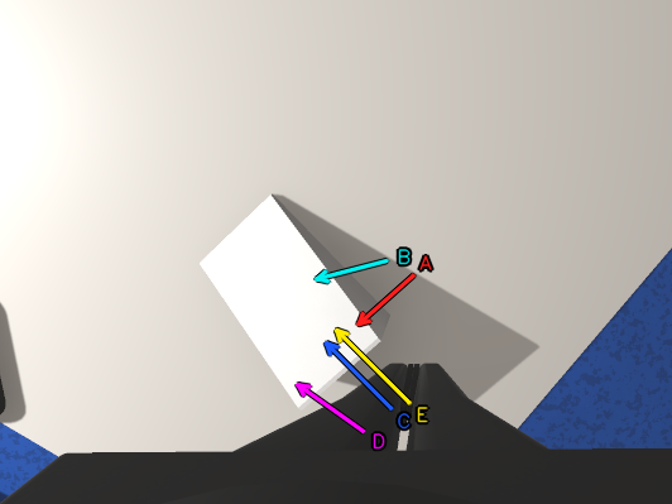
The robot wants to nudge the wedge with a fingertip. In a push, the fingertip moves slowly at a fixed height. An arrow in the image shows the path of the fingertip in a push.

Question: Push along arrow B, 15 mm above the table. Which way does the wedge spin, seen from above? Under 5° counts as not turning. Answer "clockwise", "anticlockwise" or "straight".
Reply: anticlockwise
